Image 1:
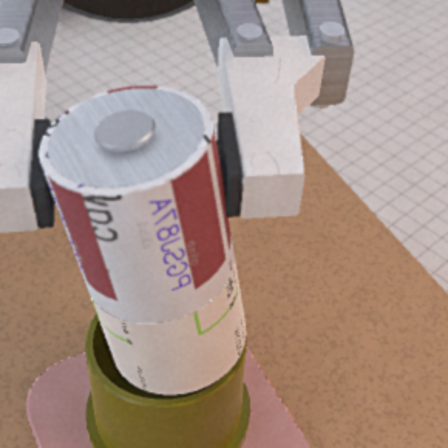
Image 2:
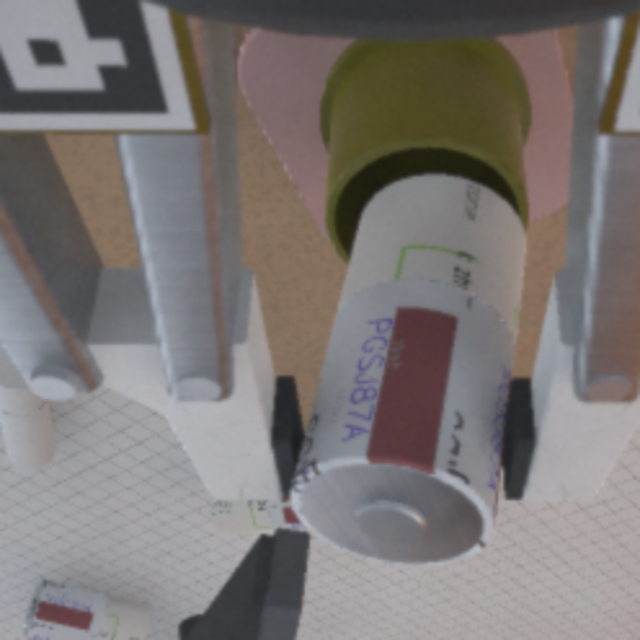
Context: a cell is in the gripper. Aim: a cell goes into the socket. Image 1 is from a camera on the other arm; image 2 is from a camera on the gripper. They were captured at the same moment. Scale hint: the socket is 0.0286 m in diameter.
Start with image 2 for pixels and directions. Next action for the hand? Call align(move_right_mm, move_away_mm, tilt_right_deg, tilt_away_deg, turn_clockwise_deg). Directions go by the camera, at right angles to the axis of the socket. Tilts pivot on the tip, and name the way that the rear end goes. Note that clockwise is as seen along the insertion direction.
align(-2.4, -2.0, 8, 0, 0)
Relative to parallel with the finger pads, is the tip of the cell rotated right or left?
Right
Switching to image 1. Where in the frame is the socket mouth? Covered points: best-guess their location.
(166, 337)
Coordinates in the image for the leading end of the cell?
(179, 338)
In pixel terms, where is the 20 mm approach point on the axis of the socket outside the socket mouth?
(164, 267)
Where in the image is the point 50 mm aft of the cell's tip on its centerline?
(126, 134)
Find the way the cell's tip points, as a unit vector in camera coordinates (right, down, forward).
[0.08, 0.71, 0.70]
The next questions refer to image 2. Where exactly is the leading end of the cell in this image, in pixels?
(442, 240)
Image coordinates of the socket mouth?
(426, 223)
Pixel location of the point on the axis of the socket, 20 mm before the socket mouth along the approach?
(428, 320)
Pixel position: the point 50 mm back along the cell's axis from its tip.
(391, 517)
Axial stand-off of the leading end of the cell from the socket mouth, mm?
1.9 mm
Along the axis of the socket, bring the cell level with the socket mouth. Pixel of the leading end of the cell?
(442, 232)
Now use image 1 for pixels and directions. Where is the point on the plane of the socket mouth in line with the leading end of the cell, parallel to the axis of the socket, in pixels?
(179, 344)
